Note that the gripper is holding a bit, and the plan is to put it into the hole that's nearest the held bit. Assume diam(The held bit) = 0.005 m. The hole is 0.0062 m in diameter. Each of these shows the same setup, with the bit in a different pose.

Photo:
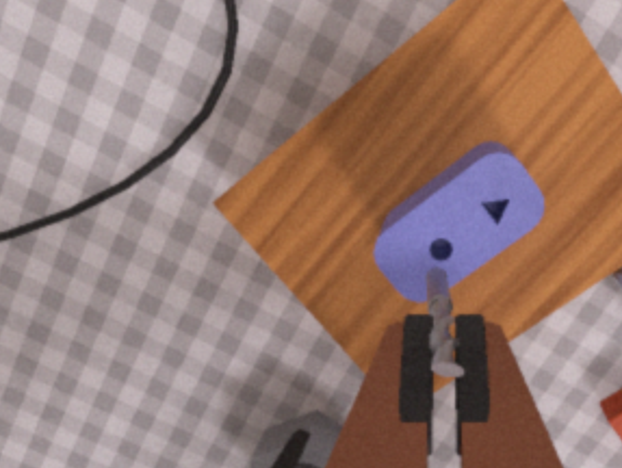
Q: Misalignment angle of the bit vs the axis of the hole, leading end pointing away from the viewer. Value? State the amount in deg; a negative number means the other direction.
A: 5
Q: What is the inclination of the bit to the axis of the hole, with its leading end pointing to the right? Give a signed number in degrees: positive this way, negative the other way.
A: -2
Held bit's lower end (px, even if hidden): (436, 276)
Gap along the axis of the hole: 20.9 mm

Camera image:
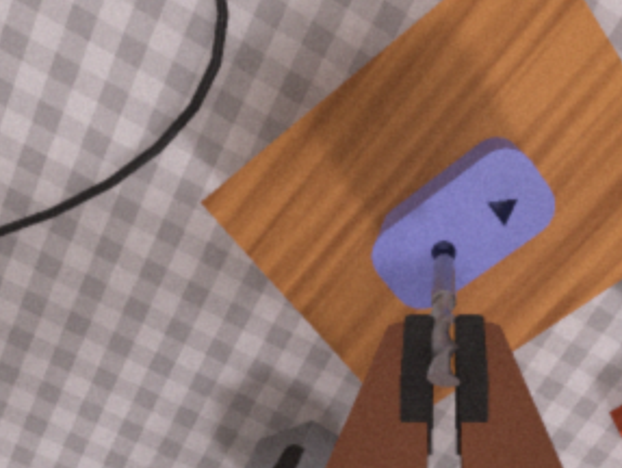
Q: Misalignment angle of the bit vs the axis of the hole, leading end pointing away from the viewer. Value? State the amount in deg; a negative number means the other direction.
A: 0
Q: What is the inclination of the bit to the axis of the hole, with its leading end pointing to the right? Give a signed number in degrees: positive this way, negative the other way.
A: 0
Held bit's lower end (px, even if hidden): (443, 263)
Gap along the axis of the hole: 9.4 mm

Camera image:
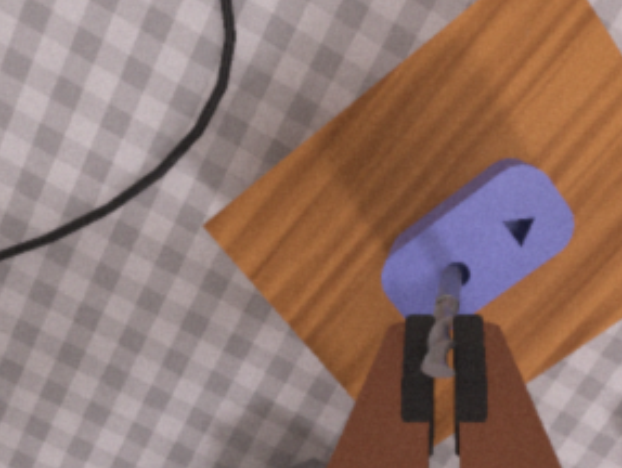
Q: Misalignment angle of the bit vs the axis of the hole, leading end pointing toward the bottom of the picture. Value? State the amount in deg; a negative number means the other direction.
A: 0
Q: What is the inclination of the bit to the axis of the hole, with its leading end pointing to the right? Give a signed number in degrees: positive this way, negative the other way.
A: 3
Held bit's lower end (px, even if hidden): (451, 275)
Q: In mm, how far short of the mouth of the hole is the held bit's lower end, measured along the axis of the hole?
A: Unclear from nearly end-on: about 0 to 7 mm. A side view would help.
